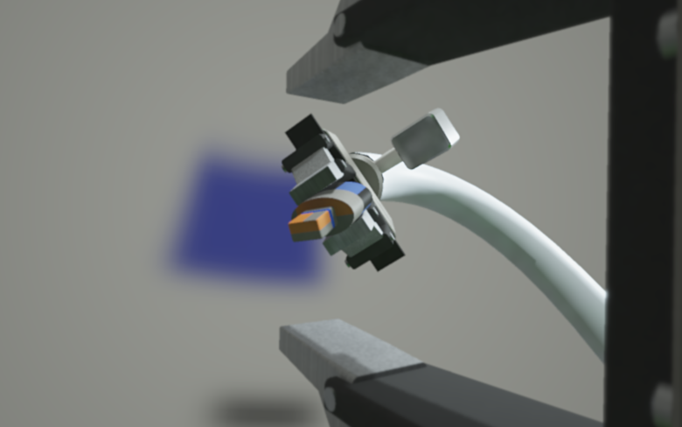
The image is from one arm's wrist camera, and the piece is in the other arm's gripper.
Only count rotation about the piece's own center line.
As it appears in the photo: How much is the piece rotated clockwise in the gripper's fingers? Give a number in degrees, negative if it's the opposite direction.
+21.0
